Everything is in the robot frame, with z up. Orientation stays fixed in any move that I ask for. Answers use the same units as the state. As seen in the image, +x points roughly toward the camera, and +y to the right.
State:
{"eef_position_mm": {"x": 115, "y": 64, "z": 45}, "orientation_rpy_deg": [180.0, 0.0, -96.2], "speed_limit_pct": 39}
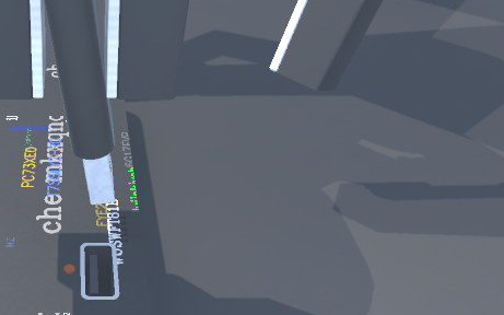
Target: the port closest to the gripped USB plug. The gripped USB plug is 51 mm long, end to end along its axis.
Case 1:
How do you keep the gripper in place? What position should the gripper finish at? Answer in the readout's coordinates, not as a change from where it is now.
{"x": 115, "y": 64, "z": 45}
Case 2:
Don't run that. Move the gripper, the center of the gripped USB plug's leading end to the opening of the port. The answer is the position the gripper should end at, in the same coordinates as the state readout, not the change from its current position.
{"x": 128, "y": 62, "z": 36}
